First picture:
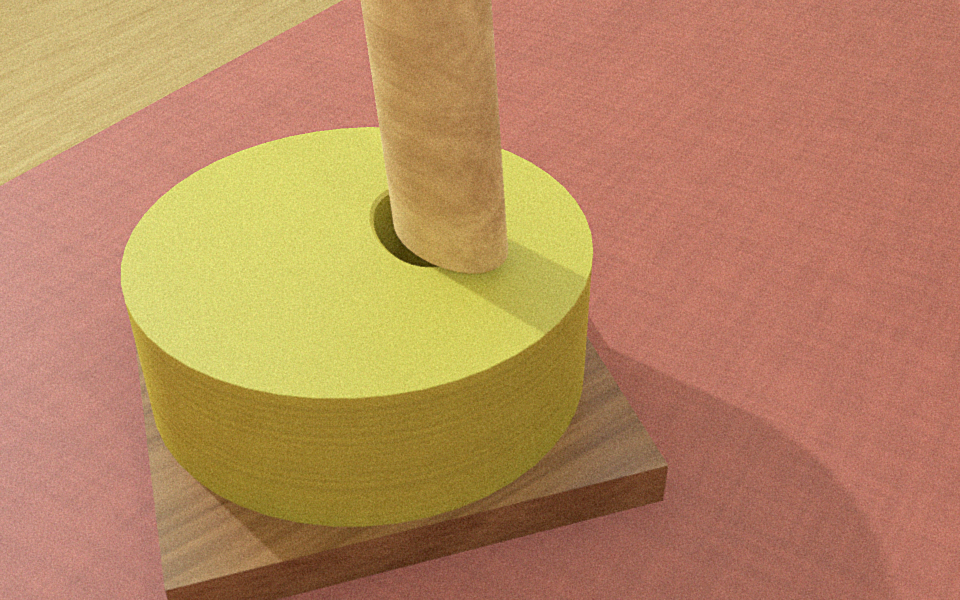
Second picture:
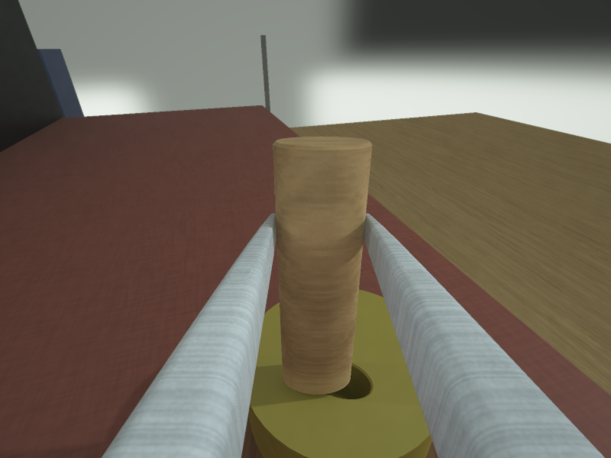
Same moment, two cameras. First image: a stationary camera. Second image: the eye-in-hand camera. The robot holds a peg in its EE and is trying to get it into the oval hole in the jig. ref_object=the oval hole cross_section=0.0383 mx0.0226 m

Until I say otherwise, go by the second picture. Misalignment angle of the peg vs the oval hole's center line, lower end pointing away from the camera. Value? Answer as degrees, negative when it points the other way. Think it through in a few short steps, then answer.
If it were straight, the peg would be seen about 34° from end-on
It's seen about 39° from end-on
Its rear end leans 39 - 34 = 5° further from the camera, so its lower end points nearer to the camera
=> -5
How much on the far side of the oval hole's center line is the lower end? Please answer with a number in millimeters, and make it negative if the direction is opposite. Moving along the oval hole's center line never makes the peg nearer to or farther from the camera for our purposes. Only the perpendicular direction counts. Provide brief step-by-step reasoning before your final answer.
The second picture: lower end at (316, 377), oval hole at (337, 376)
The first picture: lower end at (450, 238), oval hole at (417, 224)
Let g be the gap along the axis, d the offset away from the second picture's camera, and s the offset to the right in the second picture
s ≈ -11.8 mm
In the second picture it looks -2.0 mm out along the axis: 0.57 g + 0.82 d + 0.04 s = -2.0
In the first picture it looks -4.1 mm out along the axis: 0.83 g - 0.28 d + 0.48 s = -4.1
Solving: g = 1.0 mm, d = -2.6 mm
=> -2.6
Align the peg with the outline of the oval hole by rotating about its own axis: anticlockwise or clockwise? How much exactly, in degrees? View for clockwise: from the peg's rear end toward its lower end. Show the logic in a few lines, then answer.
Across its lower end, its midline runs from (285, 377) to (347, 377)
Matched to the oval hole, that would run from (288, 367) to (346, 388)
So it's rolled about 22° anticlockwise
=> clockwise, 22 deg
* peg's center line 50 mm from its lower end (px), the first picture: (431, 64)
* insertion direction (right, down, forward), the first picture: [0.00, 0.79, 0.61]
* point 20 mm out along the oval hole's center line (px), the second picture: (338, 353)
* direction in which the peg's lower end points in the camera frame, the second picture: [0.00, 0.90, 0.44]
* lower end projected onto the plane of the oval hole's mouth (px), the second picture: (316, 378)
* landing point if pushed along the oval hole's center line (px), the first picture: (450, 241)
